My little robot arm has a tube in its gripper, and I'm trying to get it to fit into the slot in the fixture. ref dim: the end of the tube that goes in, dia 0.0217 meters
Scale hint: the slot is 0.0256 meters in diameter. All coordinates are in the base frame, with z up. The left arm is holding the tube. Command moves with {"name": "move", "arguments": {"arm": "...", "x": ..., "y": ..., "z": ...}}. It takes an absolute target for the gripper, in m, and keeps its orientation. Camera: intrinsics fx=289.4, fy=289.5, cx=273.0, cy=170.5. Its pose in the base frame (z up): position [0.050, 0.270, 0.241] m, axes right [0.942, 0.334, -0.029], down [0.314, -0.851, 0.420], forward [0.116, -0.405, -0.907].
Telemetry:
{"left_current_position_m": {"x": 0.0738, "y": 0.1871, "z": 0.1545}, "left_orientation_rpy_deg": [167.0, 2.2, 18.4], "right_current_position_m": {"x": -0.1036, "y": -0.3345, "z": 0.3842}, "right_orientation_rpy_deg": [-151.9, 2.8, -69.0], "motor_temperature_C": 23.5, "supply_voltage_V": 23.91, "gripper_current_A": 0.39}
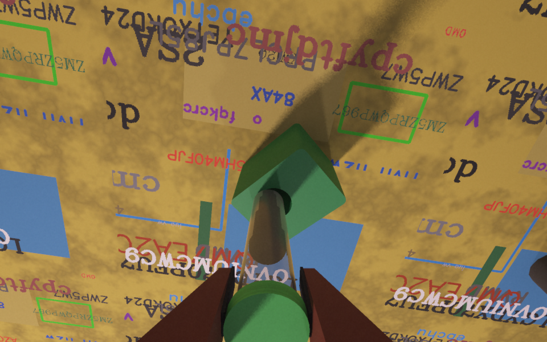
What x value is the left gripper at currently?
0.0738 m

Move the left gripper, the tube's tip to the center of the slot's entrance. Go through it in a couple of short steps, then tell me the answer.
Now at {"x": 0.0738, "y": 0.1871, "z": 0.1545}
Move by {"x": 0.0043, "y": 0.0001, "z": -0.0024}
x: 0.0738 + 0.0043 = 0.0781
y: 0.1871 + 0.0001 = 0.1872
z: 0.1545 - 0.0024 = 0.1521
Answer: {"name": "move", "arguments": {"arm": "left", "x": 0.0781, "y": 0.1872, "z": 0.1521}}
